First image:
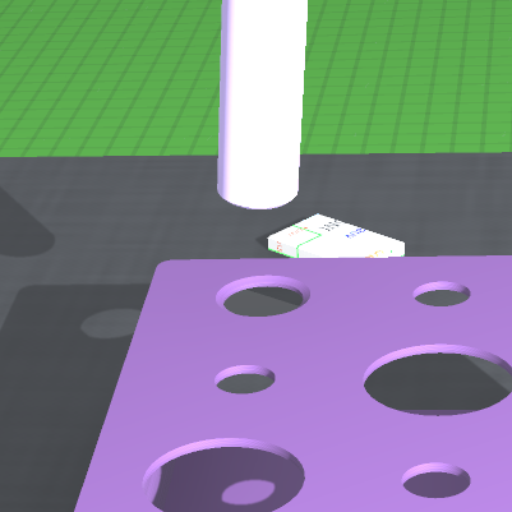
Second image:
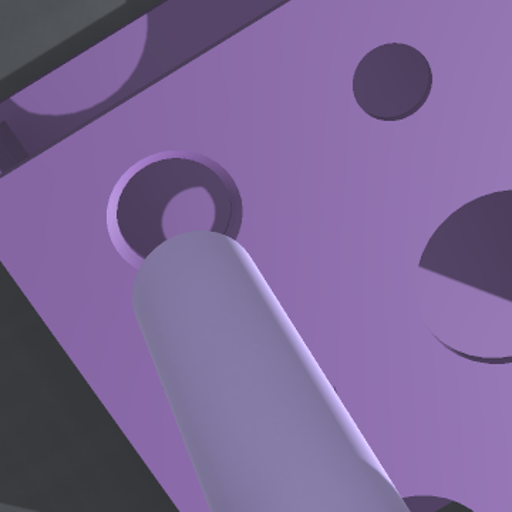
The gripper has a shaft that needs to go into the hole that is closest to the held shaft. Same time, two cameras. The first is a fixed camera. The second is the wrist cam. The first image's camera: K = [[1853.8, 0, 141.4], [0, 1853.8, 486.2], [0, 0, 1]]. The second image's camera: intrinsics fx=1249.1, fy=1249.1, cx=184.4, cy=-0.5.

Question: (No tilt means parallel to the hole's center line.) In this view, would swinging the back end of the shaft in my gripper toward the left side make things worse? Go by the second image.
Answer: No

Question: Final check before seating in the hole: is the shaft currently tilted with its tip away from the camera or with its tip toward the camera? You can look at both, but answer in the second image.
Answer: It is tilted with its tip 2° toward the camera.

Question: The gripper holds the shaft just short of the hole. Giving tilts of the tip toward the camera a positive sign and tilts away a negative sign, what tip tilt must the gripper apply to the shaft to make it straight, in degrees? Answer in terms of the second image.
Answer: -2°
